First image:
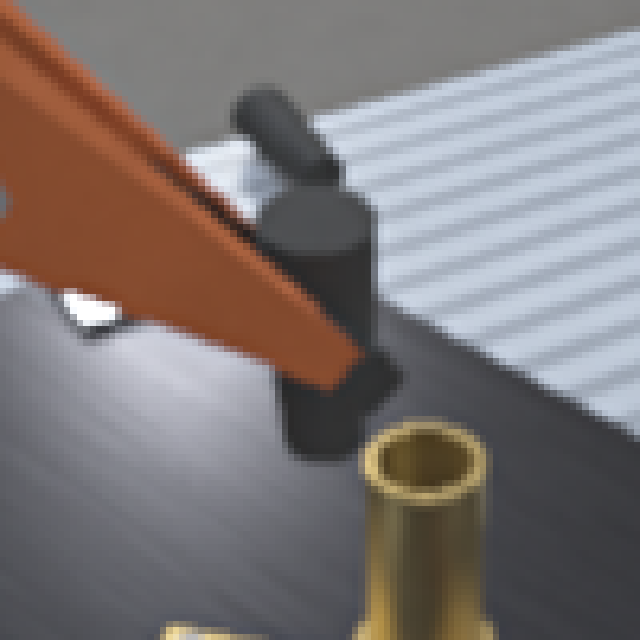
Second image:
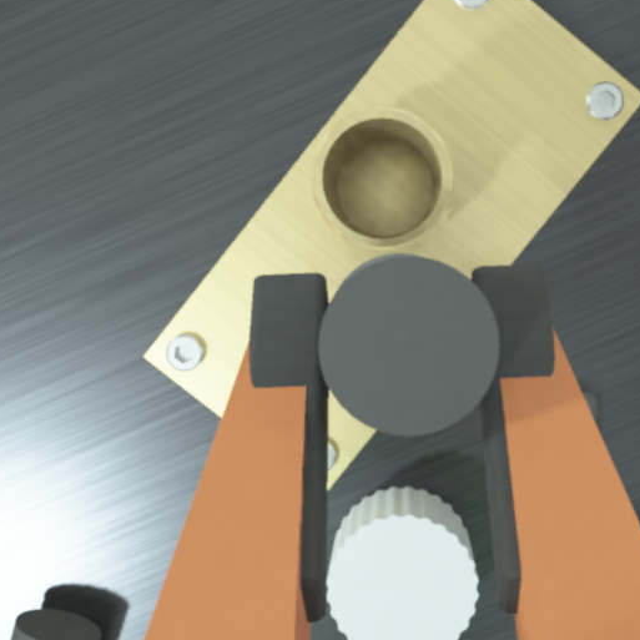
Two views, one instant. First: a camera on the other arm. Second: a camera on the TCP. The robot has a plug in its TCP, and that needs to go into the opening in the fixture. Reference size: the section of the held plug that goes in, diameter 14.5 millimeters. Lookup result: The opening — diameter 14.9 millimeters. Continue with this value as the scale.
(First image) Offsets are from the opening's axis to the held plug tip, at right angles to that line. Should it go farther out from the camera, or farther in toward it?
Farther out from the camera, 7.0 mm.
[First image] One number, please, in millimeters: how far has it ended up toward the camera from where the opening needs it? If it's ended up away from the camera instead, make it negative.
+7.0 mm
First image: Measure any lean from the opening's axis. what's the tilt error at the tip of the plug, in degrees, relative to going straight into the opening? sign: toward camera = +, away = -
-2.5°
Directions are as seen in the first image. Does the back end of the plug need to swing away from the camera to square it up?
Yes
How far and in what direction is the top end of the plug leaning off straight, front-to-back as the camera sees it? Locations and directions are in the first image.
2.5° toward the camera
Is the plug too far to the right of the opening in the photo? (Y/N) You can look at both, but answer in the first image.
N
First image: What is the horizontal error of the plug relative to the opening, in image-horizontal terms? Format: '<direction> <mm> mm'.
left 13.9 mm
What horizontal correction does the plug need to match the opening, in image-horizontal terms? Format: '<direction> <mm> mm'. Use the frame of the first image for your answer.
right 13.9 mm
